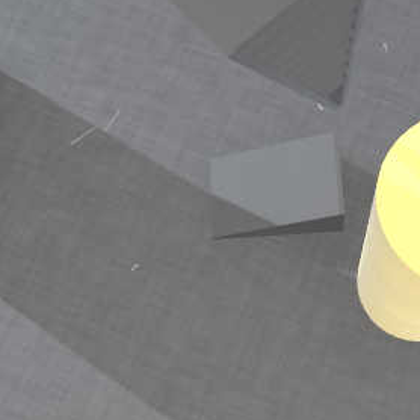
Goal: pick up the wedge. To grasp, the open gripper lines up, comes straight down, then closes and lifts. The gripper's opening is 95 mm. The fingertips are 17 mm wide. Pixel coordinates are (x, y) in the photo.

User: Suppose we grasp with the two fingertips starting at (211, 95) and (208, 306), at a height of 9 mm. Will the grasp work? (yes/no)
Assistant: no
